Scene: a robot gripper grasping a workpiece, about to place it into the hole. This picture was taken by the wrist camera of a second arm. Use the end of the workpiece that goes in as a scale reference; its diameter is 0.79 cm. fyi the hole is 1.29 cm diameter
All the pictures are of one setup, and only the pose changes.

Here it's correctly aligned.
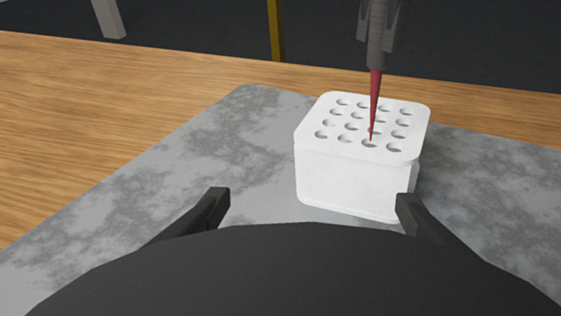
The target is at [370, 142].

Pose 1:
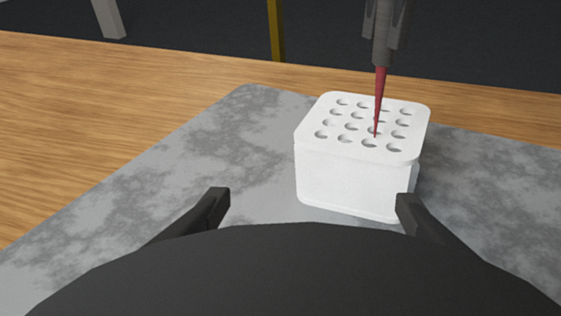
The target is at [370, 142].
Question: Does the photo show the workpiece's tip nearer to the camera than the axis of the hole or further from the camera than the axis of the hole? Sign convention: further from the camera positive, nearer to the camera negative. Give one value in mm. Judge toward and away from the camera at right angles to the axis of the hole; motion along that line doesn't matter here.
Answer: 6.0
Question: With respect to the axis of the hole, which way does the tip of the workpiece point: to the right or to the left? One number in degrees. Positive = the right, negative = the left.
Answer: -0.4
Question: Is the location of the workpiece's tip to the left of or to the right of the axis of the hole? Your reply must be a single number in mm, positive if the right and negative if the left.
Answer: 2.7

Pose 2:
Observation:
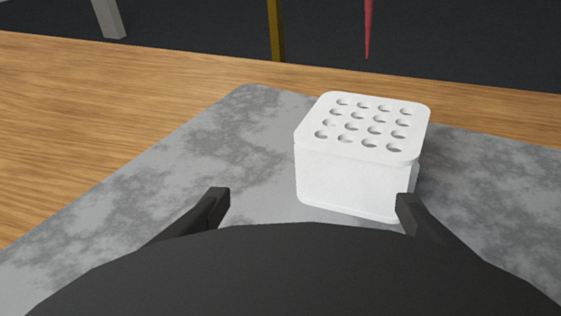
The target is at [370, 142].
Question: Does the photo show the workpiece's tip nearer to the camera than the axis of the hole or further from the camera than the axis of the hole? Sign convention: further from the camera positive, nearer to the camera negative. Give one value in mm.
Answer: 0.3
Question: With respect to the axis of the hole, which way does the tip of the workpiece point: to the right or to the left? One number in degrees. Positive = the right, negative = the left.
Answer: 1.6
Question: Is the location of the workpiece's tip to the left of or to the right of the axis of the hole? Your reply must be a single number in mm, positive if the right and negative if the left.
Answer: -6.4
